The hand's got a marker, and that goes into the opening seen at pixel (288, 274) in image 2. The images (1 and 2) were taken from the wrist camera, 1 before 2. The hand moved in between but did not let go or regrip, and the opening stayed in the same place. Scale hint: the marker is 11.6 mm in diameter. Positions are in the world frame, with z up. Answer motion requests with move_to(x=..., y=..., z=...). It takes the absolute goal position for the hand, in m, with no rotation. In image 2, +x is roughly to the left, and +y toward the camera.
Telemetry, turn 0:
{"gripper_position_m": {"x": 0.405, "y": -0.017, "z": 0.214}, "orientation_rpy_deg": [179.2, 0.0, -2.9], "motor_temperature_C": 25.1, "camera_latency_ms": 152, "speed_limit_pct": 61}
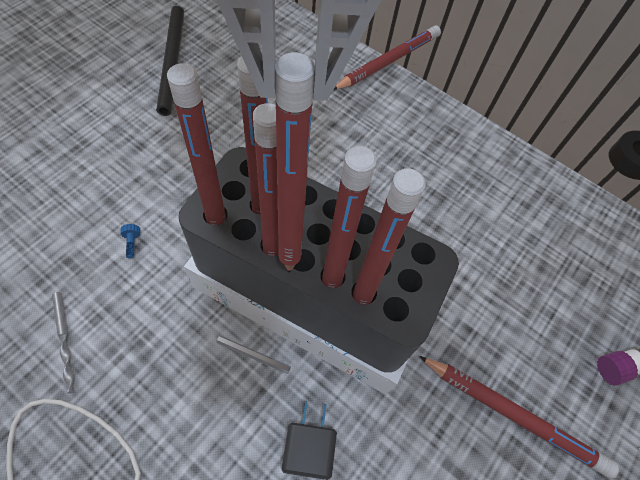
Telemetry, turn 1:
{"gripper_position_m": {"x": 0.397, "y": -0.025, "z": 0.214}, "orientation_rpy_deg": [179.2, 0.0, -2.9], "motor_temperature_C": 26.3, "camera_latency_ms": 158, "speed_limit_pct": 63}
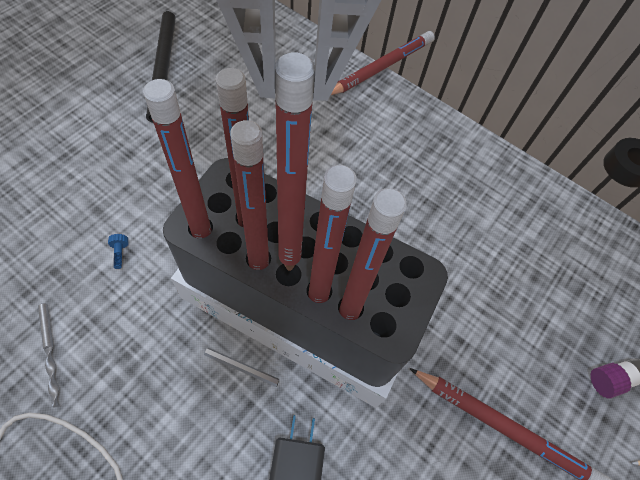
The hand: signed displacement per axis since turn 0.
{"x": -0.008, "y": -0.008, "z": 0.000}
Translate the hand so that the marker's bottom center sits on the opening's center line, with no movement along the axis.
move_to(x=0.397, y=-0.025, z=0.214)
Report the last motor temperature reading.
26.3 C
